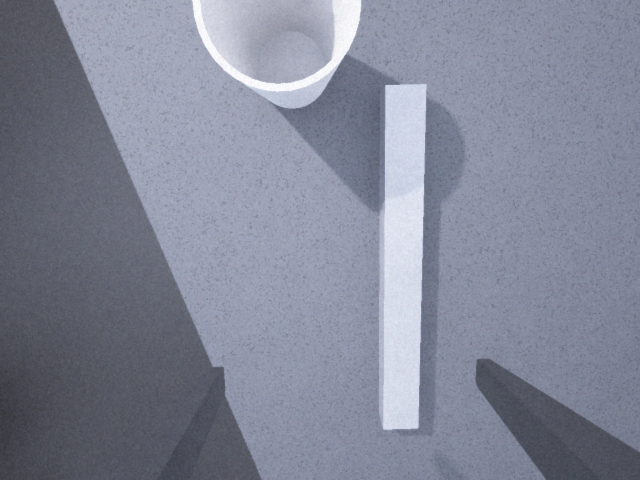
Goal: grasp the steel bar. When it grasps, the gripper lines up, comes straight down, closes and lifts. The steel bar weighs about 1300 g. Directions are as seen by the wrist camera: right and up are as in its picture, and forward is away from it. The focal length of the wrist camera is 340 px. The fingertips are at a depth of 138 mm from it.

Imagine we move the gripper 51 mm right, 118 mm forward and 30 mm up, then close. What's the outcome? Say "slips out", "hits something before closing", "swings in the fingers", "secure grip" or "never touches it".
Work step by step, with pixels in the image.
Open fingertips: (336, 274) and (472, 270)
Their height above the table: 28 mm
Way in: clear.
Between the pads: nothing. They close 6 mm short of it.
Answer: never touches it

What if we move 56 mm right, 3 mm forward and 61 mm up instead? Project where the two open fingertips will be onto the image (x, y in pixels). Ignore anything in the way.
(361, 228) and (606, 221)

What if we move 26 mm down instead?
(224, 443) and (476, 435)

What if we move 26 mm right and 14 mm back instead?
(286, 393) and (564, 384)

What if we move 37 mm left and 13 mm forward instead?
(149, 366) and (378, 359)
